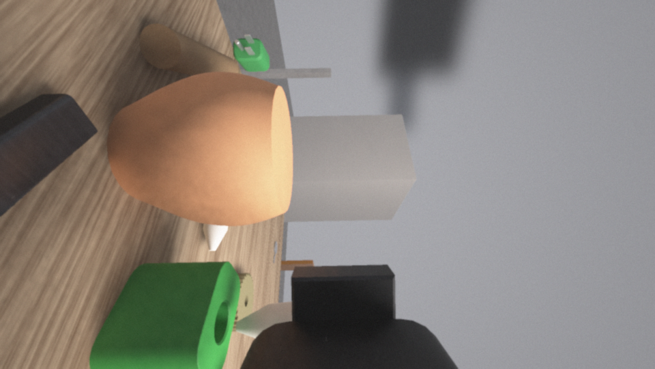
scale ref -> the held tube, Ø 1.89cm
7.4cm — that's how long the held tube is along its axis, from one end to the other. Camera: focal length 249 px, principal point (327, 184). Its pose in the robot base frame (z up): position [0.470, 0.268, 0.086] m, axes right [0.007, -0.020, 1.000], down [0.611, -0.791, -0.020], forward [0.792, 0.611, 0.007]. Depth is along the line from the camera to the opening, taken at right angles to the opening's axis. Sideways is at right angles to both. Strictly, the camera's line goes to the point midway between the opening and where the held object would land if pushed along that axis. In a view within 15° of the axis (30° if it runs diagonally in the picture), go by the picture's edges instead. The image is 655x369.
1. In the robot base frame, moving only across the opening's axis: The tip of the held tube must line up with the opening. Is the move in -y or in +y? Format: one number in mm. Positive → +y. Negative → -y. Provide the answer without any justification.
+1.8

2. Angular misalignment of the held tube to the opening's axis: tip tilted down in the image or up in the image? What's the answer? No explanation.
down

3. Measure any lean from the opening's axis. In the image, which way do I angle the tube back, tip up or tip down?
Tip up

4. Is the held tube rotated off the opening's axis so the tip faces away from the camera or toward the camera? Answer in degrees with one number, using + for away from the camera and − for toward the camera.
-5

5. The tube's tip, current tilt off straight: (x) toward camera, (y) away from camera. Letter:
x

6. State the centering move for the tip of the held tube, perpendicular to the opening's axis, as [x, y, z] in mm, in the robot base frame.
[-4.1, 1.8, 0.0]

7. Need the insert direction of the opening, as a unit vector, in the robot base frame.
[0.00, 0.00, -1.00]

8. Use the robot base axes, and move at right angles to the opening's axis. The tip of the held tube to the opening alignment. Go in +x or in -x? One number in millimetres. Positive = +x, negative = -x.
-4.1

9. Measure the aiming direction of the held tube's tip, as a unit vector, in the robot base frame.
[-0.07, -0.09, -0.99]
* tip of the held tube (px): (237, 326)
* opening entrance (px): (223, 321)
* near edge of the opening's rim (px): (215, 321)
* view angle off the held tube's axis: 77°
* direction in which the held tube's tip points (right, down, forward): [-0.99, 0.05, -0.11]
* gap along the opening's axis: 6.6 mm
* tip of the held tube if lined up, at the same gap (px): (235, 321)
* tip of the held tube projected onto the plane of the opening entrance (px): (224, 326)
